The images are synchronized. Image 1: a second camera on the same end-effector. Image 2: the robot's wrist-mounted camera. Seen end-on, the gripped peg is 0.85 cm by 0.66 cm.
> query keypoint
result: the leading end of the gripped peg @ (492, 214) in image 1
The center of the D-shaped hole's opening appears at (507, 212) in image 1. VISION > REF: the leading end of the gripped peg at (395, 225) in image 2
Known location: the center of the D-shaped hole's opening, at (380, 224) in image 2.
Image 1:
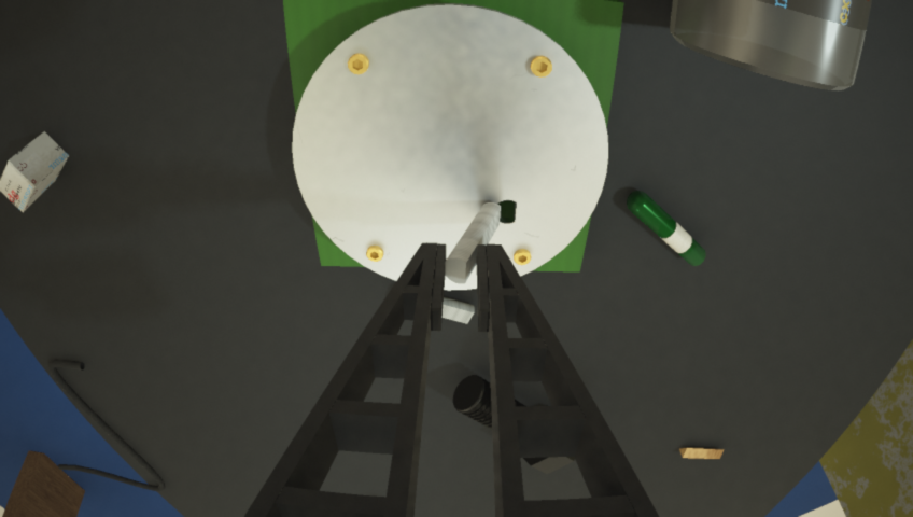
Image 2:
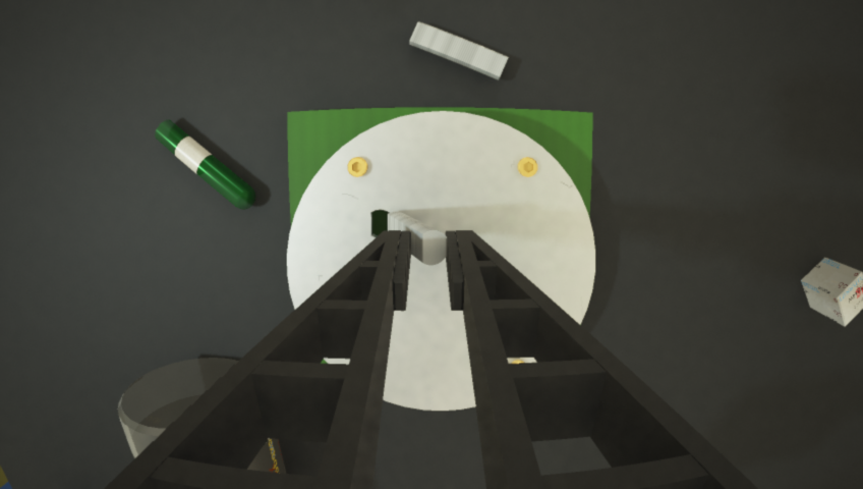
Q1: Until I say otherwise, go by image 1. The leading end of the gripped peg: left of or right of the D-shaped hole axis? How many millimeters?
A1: Left, 4.8 mm

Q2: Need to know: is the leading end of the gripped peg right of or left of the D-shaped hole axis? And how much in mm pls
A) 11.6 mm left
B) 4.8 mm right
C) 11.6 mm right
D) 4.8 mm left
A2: D

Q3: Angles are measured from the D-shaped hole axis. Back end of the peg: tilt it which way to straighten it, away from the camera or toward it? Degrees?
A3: Away from the camera, 4°

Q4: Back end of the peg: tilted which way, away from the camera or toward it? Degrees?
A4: Toward the camera, 4°

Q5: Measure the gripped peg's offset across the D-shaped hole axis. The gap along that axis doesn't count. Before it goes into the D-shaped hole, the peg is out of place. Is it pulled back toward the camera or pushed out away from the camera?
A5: Pulled back
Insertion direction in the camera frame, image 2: [-0.01, -0.21, 0.98]
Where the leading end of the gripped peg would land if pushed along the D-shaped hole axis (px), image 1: (492, 211)
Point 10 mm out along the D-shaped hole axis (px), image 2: (376, 230)
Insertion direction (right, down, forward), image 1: [0.02, -0.61, 0.79]
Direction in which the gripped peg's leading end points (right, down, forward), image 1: [0.36, -0.55, 0.75]
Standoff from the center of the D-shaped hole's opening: 1.6 mm

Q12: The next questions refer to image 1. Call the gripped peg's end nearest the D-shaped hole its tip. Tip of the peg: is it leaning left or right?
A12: Right.

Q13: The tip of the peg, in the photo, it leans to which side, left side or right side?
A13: right
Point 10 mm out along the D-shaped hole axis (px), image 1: (509, 229)
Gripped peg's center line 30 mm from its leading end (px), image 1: (459, 267)

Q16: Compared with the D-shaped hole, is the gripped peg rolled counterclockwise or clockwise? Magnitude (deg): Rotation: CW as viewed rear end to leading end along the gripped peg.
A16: 0°
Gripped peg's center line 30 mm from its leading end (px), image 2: (430, 246)
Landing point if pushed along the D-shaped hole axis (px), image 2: (395, 224)
